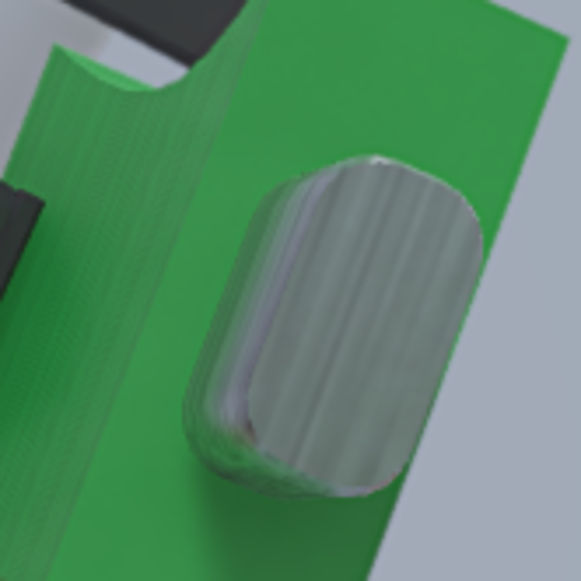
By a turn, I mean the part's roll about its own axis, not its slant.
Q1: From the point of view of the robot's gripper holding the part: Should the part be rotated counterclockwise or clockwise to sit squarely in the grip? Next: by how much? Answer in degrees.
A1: counterclockwise, 4°

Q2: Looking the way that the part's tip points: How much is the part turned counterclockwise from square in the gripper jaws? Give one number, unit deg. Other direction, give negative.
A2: -4

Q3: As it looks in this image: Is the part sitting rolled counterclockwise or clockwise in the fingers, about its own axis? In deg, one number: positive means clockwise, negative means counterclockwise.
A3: -4
